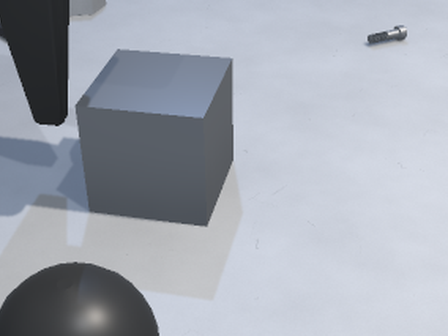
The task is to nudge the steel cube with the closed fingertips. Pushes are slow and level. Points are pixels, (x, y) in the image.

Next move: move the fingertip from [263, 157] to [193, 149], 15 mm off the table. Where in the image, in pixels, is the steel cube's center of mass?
[160, 134]

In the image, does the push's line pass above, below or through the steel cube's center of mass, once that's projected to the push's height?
Above it

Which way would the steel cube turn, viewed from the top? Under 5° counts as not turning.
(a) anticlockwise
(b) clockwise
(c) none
a
